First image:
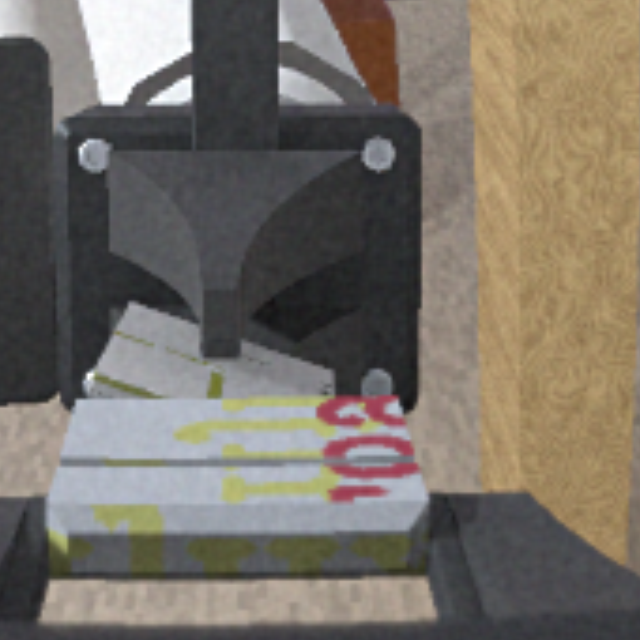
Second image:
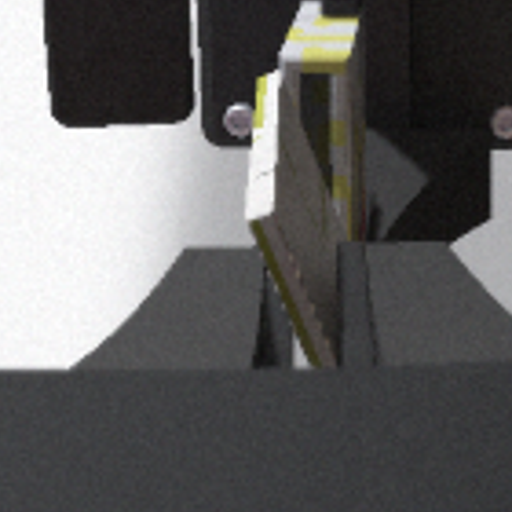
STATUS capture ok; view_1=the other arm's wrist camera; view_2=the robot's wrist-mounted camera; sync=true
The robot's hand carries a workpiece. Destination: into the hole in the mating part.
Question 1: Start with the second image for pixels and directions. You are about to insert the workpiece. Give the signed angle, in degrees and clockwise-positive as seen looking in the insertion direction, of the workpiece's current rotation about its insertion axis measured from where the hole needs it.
-19°
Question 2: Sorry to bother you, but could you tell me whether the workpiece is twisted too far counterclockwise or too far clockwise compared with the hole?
Counterclockwise
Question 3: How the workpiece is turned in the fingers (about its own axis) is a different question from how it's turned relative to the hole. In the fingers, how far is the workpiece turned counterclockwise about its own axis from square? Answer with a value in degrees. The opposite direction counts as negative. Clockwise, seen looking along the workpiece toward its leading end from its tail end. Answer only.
19
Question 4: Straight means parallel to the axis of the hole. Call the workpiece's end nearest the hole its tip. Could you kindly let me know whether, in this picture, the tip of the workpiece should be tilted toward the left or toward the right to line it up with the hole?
The tip should be tilted toward the right.
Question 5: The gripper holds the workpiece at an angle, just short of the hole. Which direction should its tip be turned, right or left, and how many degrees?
Right, 6 degrees
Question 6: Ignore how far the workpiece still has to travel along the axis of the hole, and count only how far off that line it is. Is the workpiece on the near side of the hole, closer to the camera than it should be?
Yes
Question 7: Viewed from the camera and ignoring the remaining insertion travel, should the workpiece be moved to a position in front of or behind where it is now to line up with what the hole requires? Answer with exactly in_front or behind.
behind
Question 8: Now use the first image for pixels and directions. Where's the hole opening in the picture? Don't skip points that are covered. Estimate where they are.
(237, 430)
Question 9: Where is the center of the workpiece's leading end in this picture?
(216, 424)
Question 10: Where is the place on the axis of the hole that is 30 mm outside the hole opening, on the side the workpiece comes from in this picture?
(236, 326)
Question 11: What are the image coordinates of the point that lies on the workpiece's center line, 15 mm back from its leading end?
(222, 382)
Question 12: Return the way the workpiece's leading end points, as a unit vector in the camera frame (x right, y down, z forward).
[-0.04, 0.09, -1.00]
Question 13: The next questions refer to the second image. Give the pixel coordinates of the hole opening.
(316, 199)
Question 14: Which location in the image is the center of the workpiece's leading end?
(315, 186)
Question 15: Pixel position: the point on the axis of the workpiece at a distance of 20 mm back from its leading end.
(317, 281)
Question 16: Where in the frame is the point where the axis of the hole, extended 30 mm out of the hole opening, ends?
(280, 342)
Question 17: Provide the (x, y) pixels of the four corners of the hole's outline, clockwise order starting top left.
(298, 75), (329, 75), (333, 315), (304, 314)
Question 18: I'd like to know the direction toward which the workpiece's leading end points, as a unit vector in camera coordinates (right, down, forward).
[0.01, -0.20, 0.98]
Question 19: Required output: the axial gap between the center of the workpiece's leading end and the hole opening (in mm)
2
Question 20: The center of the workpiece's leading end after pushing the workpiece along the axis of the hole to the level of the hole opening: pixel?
(316, 180)
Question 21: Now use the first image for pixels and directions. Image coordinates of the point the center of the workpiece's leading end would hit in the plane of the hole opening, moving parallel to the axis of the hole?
(215, 430)
